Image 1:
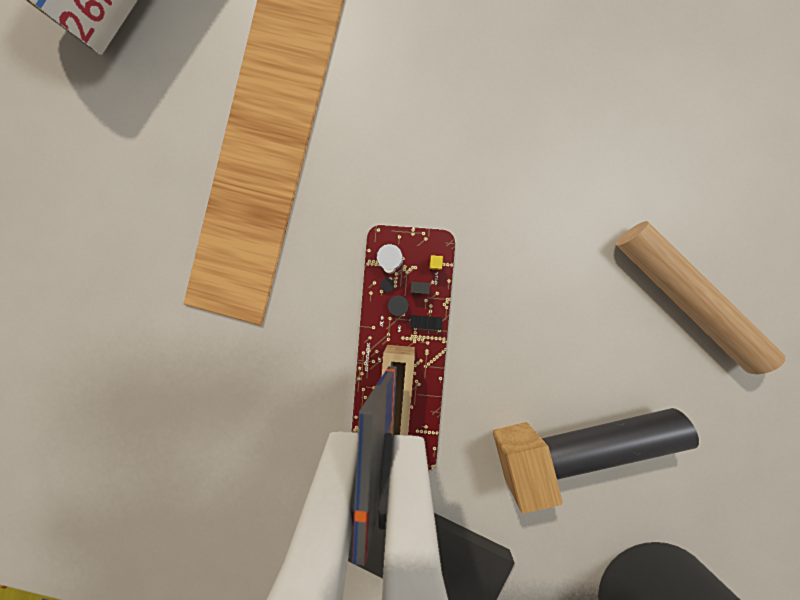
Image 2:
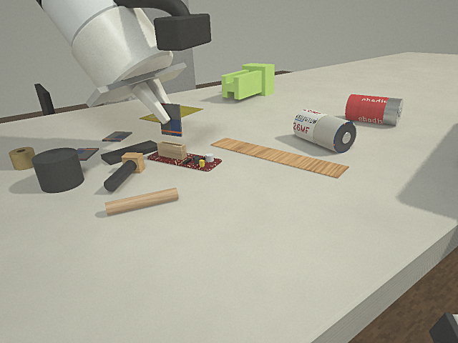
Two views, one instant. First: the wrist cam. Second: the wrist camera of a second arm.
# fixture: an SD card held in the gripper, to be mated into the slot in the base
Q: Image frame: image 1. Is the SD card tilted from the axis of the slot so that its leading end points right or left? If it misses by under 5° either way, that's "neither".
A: neither

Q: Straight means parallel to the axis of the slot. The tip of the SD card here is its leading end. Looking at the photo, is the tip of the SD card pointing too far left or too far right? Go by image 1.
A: It's pointing too far right.

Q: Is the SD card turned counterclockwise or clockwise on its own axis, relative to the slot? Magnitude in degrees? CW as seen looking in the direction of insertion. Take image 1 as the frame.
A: counterclockwise, 2°

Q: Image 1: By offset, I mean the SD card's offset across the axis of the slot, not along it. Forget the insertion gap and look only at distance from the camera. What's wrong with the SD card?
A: Too close to the camera.
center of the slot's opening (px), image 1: [394, 408]
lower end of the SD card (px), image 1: [390, 413]
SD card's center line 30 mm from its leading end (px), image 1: [364, 482]
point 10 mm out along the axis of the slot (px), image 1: [392, 422]
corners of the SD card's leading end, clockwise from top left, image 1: [388, 365], [396, 366], [391, 461], [383, 460]
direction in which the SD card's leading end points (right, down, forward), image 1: [0.11, -0.02, 0.99]
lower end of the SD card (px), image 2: [171, 135]
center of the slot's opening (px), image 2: [171, 143]
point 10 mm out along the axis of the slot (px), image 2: [169, 134]
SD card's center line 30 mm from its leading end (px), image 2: [169, 105]
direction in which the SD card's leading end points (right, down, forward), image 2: [0.02, 0.92, 0.39]
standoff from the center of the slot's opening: 9.2 mm
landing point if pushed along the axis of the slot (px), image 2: [172, 143]
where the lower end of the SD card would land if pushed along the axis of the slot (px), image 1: [392, 401]
